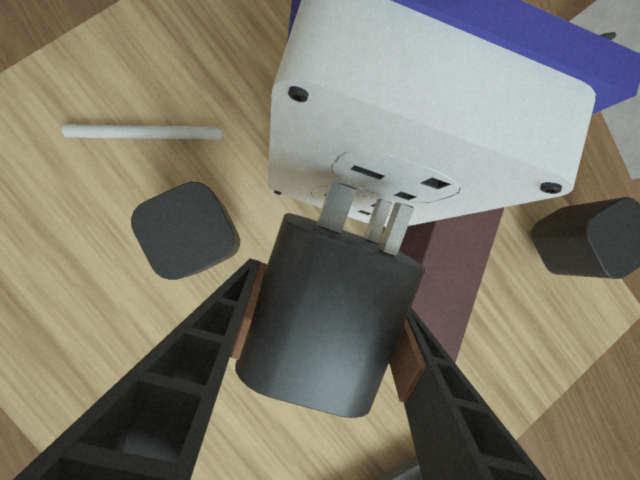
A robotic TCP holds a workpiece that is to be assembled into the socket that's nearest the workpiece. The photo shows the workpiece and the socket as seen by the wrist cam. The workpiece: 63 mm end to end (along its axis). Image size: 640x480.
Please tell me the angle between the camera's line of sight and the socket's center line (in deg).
73°

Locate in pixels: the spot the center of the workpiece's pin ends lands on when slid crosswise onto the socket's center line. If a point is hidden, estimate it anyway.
(386, 194)

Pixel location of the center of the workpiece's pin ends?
(366, 192)

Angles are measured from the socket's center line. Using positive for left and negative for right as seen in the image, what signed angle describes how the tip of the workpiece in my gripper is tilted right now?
-4°

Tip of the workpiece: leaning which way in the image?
Right

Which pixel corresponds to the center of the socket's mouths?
(390, 180)

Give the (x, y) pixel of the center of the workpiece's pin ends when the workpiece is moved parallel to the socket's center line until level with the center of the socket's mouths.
(370, 178)

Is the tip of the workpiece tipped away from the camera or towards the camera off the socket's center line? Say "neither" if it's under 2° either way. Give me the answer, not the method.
towards

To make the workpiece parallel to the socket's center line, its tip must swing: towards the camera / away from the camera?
away

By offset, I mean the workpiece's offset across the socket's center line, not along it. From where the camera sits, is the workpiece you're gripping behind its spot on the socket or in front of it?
Behind

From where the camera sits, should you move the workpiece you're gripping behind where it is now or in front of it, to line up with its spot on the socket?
In front

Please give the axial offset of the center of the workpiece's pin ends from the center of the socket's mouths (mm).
5 mm

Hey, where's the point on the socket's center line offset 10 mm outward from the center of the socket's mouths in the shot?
(381, 211)

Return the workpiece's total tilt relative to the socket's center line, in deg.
12°
